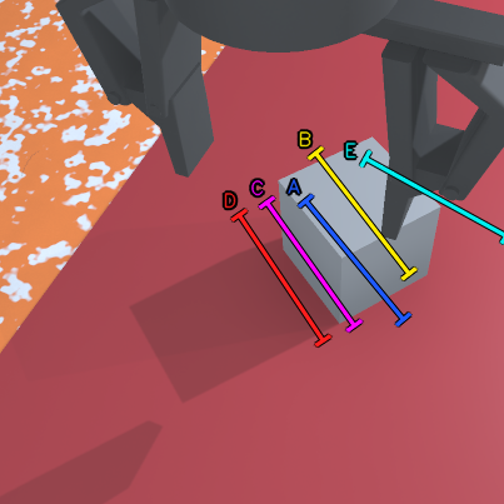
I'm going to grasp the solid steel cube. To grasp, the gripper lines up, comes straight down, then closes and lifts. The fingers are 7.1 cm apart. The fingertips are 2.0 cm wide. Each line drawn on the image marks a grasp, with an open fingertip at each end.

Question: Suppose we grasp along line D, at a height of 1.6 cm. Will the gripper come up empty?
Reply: Yes
